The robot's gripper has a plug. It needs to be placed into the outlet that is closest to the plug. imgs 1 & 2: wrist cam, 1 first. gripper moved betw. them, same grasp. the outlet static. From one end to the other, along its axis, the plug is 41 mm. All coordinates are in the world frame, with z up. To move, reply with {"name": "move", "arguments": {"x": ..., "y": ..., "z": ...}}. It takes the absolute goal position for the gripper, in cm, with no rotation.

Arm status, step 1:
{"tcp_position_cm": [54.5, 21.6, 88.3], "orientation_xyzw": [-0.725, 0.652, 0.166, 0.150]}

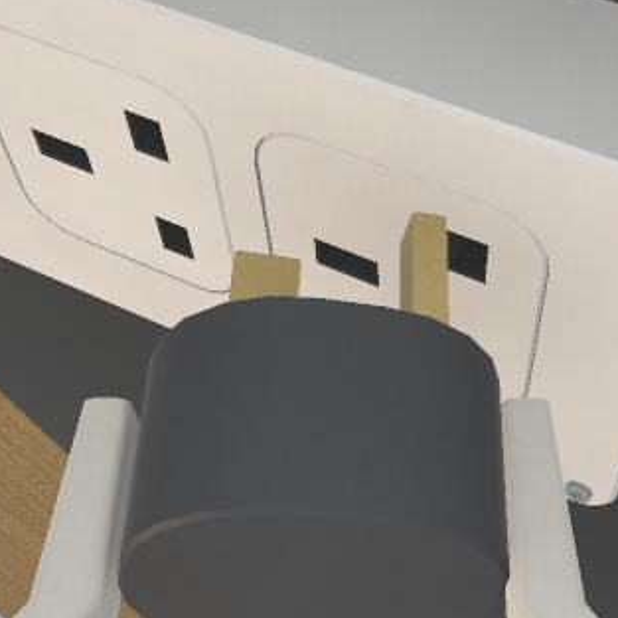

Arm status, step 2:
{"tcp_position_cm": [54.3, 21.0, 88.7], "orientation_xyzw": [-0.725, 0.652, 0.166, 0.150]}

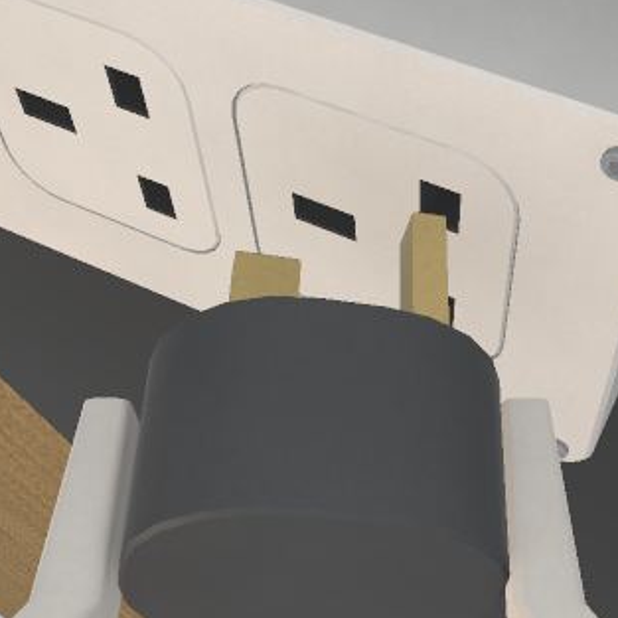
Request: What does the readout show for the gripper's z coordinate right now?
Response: 88.7 cm

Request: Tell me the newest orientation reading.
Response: [-0.725, 0.652, 0.166, 0.150]

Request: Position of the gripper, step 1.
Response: [54.5, 21.6, 88.3]
